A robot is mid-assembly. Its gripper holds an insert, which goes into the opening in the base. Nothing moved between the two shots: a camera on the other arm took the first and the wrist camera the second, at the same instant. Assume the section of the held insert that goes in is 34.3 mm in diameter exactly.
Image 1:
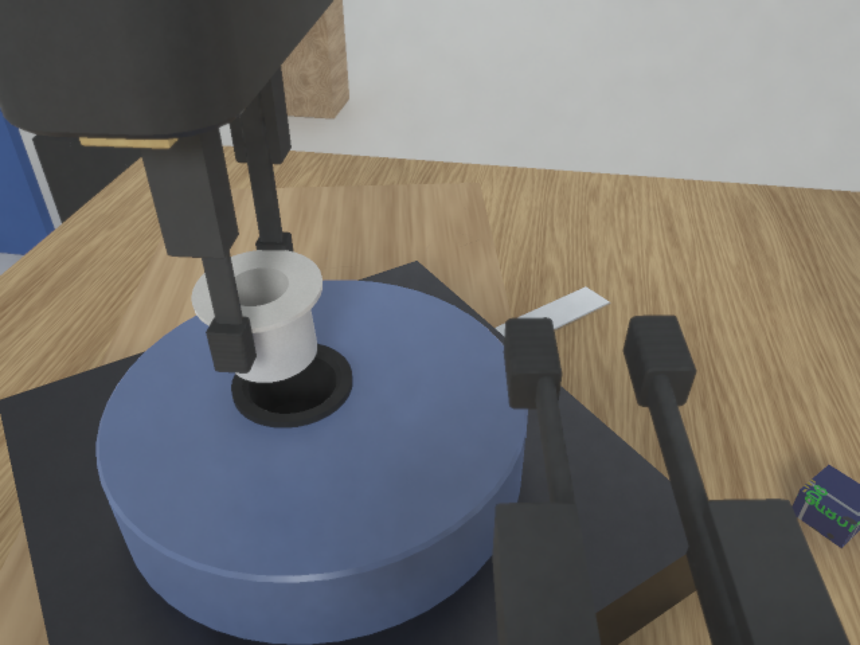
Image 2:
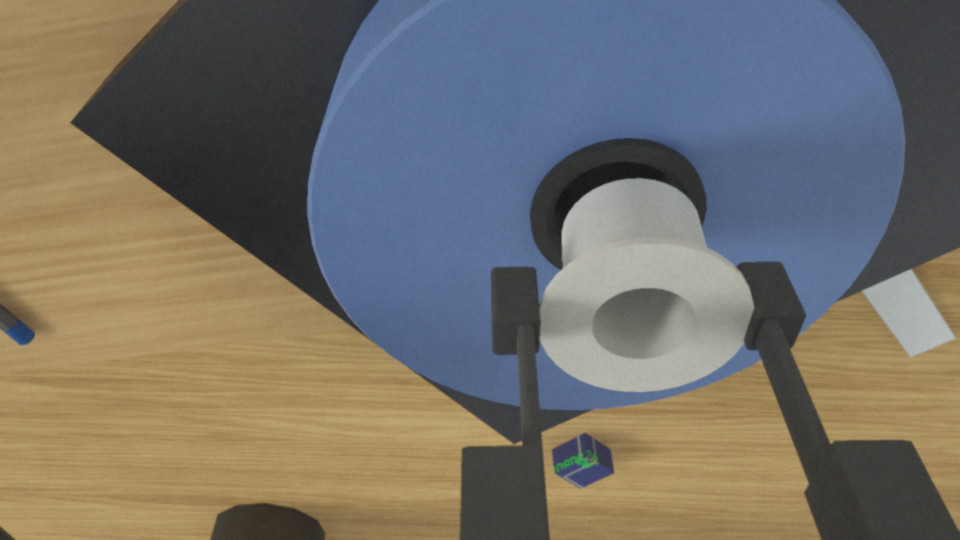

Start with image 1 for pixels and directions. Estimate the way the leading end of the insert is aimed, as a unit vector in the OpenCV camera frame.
[0.04, 0.76, 0.65]

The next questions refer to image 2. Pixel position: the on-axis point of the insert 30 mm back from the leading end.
(642, 319)

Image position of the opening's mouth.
(617, 219)

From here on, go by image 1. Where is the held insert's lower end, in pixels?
(273, 350)

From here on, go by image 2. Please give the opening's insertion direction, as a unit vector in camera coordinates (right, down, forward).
[0.00, -0.68, 0.73]

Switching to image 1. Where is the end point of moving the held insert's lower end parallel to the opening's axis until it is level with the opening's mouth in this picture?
(277, 377)

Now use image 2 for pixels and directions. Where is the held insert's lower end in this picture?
(630, 235)

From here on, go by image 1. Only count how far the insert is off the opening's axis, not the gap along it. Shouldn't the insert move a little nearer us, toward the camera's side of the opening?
Yes

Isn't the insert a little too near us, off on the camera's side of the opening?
No

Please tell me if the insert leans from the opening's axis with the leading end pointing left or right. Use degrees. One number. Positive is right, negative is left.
3

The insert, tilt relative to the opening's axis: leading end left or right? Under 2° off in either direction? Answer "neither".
Right

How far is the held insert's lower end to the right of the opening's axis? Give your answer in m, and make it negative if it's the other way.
-0.0055

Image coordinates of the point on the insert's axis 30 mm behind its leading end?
(258, 290)

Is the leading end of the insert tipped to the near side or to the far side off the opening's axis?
Far side

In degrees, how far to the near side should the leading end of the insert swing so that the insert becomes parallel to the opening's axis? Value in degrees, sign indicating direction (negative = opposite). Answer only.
3

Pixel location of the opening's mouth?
(292, 379)

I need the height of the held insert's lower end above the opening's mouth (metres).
0.0138 m

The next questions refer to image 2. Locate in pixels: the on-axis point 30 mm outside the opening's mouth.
(635, 297)

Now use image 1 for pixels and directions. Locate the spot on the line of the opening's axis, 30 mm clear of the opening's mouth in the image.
(282, 318)

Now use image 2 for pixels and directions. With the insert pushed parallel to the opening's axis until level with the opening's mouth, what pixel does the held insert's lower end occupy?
(621, 201)

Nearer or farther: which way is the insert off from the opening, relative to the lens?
Nearer

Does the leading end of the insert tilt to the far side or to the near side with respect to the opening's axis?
Far side

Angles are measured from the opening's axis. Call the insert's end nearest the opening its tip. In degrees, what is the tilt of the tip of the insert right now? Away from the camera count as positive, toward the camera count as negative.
+2°
